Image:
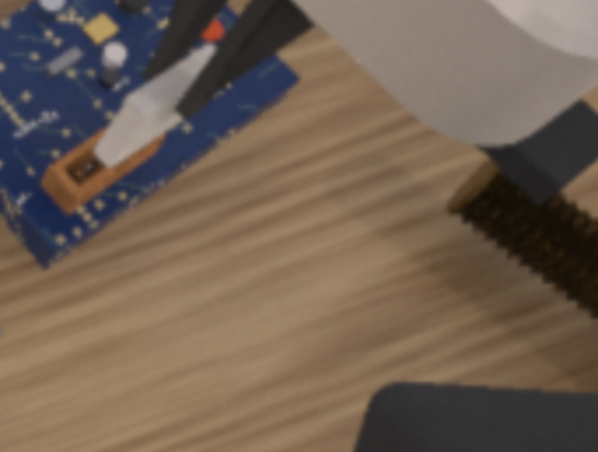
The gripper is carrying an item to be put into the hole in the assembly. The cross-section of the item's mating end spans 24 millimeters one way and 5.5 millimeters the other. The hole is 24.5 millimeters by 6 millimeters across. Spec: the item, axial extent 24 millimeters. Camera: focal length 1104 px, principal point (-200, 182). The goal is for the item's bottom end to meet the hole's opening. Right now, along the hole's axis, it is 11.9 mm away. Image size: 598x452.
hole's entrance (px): (108, 150)
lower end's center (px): (137, 135)
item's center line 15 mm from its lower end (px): (162, 102)
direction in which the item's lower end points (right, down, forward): [-0.09, 0.46, 0.88]
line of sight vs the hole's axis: 28.5°
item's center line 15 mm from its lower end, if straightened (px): (156, 107)
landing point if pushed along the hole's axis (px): (124, 156)
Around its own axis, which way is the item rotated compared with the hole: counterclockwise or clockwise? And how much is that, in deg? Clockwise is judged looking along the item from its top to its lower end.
0.0°
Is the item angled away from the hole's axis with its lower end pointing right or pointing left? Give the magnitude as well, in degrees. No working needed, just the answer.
5.2° left
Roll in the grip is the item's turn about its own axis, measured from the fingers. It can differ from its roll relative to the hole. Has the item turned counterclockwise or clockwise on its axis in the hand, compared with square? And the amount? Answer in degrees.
0.0°
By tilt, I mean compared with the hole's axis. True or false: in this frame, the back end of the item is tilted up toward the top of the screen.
True
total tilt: 7.1°
